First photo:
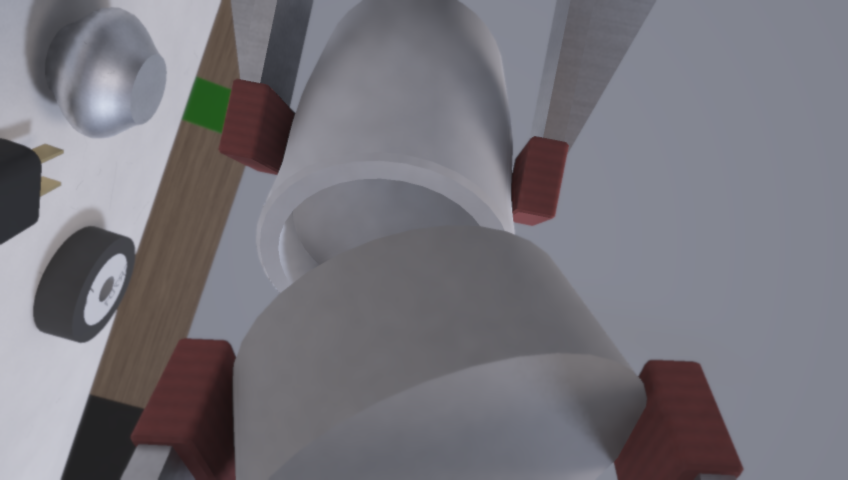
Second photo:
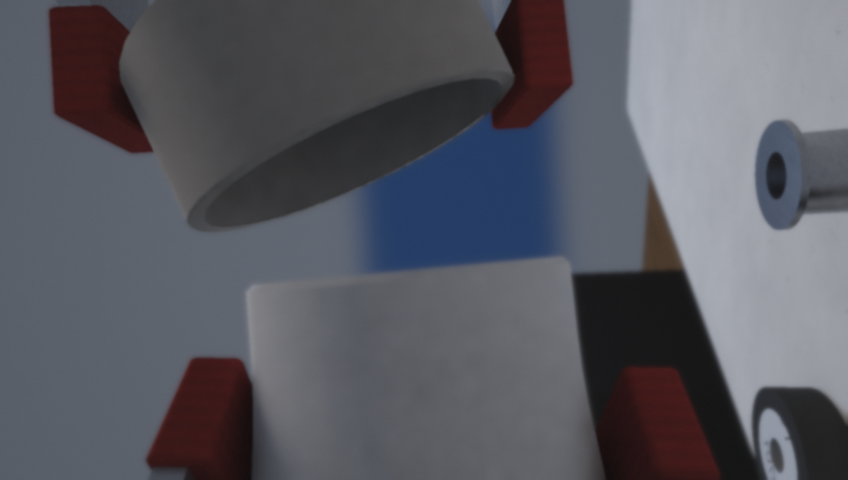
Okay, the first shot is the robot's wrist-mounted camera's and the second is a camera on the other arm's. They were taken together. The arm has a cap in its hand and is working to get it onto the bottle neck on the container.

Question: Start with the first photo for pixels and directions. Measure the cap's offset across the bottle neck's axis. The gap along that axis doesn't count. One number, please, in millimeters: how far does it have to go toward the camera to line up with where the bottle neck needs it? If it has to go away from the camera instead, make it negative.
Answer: +1.7 mm

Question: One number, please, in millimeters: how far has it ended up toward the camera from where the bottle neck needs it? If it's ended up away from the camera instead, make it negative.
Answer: -1.7 mm

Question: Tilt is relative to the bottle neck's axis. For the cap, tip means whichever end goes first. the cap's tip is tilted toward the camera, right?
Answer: no

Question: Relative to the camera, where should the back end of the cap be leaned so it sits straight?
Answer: Away from the camera

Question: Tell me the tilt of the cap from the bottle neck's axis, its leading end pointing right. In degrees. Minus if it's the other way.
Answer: -20

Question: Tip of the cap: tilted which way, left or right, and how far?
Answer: 20° to the left
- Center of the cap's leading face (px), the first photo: [412, 357]
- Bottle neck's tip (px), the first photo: [385, 266]
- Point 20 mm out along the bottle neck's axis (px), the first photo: [372, 353]
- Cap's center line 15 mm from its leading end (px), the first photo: [441, 439]
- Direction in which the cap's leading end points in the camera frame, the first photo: [-0.30, -0.63, 0.72]
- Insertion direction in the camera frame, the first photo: [0.05, -0.67, 0.74]
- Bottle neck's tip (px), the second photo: [409, 270]
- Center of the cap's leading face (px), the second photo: [359, 161]
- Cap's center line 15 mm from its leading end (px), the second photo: [321, 79]
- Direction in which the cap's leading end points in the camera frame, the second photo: [0.43, 0.90, 0.00]
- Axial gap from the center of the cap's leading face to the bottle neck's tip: 19.0 mm
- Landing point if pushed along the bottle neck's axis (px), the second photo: [369, 274]
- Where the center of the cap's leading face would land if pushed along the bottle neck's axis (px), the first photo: [419, 276]

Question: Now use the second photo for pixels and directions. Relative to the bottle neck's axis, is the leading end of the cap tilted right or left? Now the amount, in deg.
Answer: Right, 20°

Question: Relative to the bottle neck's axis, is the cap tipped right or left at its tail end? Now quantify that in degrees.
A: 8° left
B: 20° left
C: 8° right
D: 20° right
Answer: B

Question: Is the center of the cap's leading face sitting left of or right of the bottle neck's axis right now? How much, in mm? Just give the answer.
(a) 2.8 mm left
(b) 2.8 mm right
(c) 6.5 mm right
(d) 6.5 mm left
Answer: d

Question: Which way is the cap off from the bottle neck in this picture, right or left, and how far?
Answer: Left, 6.5 mm
